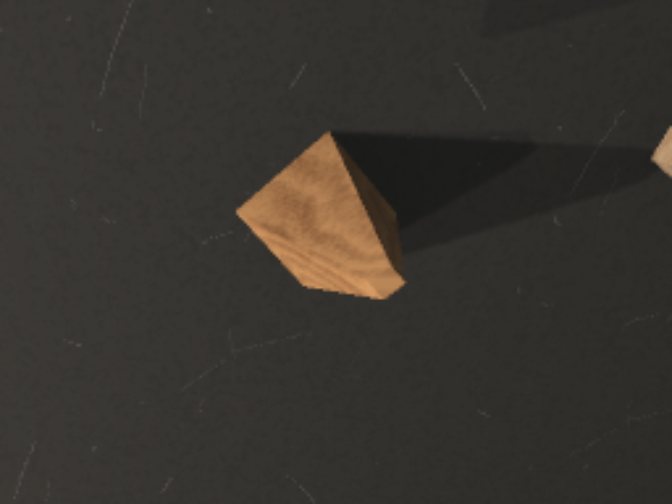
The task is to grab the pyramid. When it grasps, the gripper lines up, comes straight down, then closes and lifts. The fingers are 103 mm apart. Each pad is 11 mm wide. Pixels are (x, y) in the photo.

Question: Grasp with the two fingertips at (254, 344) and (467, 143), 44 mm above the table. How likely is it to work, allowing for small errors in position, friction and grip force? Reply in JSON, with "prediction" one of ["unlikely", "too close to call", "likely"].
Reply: {"prediction": "likely"}
